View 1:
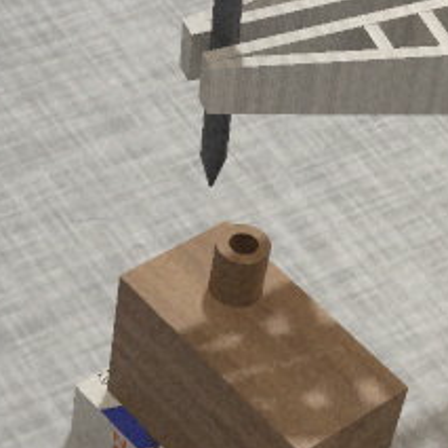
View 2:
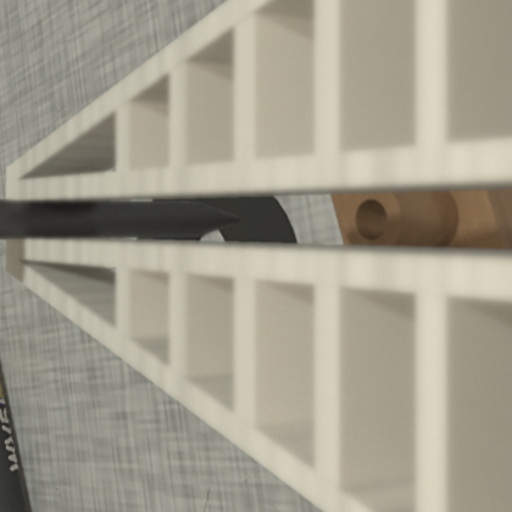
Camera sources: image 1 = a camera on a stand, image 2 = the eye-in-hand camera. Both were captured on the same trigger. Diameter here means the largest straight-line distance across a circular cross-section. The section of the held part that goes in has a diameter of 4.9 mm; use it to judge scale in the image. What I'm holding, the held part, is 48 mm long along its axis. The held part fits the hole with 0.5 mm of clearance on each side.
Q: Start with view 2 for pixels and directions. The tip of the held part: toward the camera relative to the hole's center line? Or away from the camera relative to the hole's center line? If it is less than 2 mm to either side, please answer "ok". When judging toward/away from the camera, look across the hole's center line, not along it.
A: Away
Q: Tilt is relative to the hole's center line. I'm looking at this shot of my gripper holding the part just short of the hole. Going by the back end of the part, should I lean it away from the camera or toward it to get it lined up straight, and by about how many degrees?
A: Toward the camera, 2°
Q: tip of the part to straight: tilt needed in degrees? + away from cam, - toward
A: +2°
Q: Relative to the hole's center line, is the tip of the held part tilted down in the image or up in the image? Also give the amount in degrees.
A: 1° down
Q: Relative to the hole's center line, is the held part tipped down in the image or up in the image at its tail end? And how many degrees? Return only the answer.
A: 1° up
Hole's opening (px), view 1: (243, 243)
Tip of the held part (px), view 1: (210, 185)
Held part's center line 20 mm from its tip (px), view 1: (218, 100)
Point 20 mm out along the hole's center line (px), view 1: (257, 166)
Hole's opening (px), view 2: (371, 219)
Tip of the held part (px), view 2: (238, 219)
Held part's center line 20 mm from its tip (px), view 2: (116, 219)
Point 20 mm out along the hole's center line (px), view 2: (264, 223)
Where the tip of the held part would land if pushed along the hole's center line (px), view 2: (325, 216)
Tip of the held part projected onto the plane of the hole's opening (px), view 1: (200, 250)
